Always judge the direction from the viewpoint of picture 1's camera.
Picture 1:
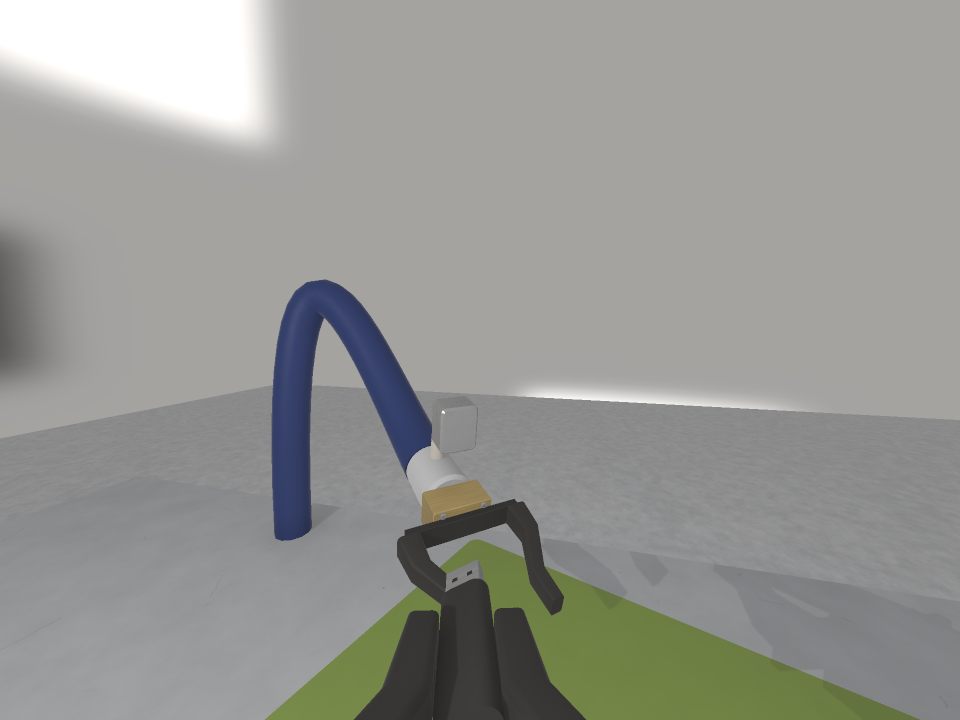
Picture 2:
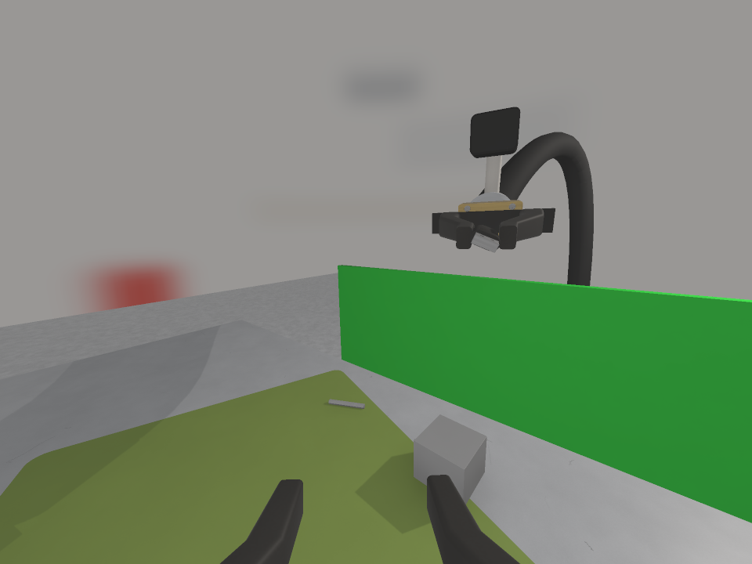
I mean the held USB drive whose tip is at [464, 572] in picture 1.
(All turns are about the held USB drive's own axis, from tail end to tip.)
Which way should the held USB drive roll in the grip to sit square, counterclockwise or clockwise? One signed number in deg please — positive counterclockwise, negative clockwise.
-24
